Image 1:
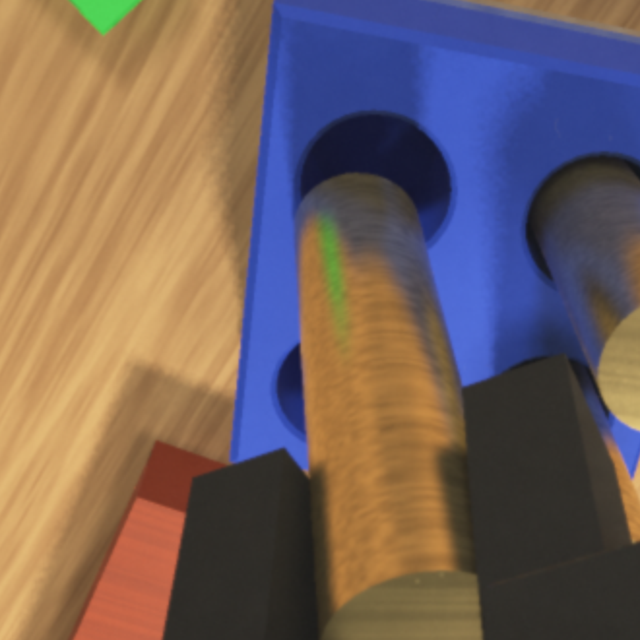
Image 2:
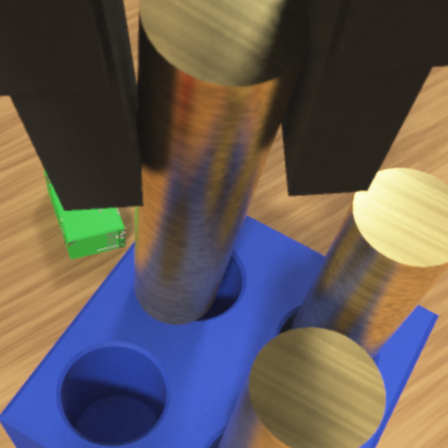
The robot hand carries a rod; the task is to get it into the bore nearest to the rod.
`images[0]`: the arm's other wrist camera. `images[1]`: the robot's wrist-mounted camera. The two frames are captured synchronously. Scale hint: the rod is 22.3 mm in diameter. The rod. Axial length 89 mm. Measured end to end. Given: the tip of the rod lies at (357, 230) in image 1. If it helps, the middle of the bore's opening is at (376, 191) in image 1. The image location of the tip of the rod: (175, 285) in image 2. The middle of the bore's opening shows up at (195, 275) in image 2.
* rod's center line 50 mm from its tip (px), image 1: (386, 410)
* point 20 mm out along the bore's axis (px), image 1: (378, 232)
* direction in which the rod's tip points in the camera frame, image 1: [-0.18, -0.63, 0.76]
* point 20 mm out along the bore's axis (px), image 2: (202, 230)
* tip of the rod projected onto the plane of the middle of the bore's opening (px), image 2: (175, 289)
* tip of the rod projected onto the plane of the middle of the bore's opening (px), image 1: (357, 226)
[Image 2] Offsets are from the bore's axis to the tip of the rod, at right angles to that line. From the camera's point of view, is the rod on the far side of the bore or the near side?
The near side
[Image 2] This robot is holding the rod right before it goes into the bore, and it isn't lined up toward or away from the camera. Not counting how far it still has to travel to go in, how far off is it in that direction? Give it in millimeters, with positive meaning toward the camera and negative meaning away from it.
+5.3 mm
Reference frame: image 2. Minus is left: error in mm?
-5.0 mm
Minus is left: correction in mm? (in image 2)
5.0 mm
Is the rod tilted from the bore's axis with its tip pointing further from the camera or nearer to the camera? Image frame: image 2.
further
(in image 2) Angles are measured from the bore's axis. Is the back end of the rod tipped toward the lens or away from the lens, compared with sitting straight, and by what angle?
Toward the lens, 10°
